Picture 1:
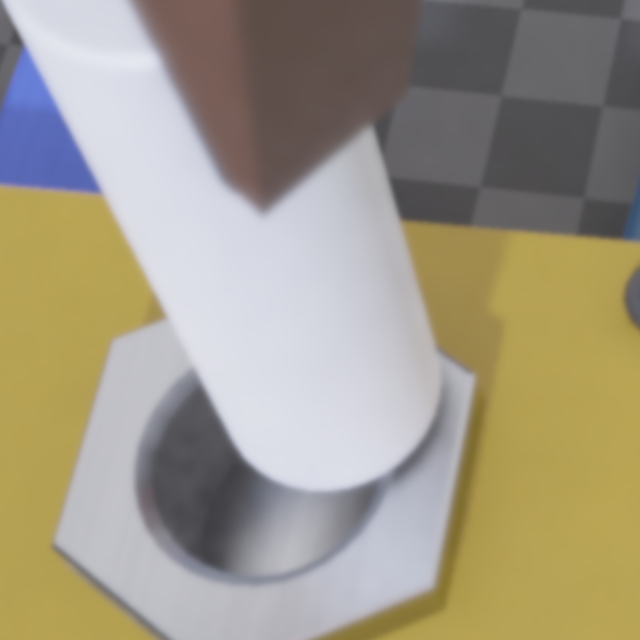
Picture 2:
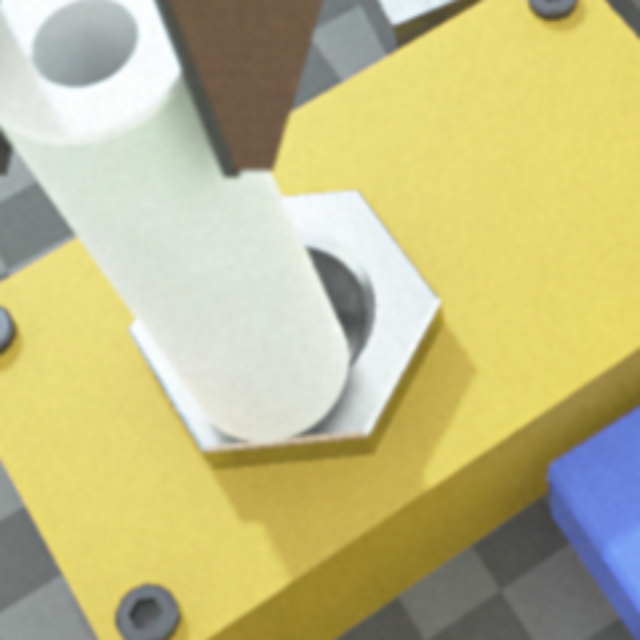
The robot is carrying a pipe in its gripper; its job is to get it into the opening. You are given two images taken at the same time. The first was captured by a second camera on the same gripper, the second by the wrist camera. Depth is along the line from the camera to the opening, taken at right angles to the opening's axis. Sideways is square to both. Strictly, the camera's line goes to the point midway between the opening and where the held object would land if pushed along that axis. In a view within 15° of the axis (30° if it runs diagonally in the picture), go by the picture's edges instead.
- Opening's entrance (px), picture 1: (265, 457)
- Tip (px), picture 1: (332, 386)
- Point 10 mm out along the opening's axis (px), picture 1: (236, 410)
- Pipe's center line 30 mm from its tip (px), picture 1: (266, 220)
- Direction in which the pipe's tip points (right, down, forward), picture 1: [0.00, 0.52, 0.85]
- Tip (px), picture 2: (270, 366)
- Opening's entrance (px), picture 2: (283, 313)
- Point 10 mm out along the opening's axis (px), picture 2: (268, 274)
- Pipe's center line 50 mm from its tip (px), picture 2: (145, 146)
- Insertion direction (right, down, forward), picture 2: [0.04, 0.53, 0.85]
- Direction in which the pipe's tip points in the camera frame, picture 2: [0.08, 0.51, 0.86]
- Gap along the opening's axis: 2.1 mm
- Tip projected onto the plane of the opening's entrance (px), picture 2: (273, 373)
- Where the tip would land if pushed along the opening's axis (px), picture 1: (337, 396)

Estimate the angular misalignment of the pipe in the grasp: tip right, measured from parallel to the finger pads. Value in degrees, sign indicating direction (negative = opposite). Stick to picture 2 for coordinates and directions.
2

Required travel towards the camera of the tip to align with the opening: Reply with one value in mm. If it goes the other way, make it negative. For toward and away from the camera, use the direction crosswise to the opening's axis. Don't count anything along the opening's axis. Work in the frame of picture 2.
-6.5

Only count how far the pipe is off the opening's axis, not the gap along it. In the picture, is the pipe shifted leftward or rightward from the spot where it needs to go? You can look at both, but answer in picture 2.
It's shifted leftward.

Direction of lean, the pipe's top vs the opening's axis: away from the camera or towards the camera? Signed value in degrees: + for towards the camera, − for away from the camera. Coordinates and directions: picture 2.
1

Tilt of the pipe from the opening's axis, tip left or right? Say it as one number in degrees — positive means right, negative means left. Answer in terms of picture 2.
3

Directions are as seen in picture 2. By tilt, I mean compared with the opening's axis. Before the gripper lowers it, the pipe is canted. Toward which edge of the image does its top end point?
Left

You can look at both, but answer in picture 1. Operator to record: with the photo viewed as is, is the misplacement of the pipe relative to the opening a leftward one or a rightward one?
Rightward

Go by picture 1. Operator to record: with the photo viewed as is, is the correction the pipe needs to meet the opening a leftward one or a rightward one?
Leftward

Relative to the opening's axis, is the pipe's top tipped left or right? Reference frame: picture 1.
Right
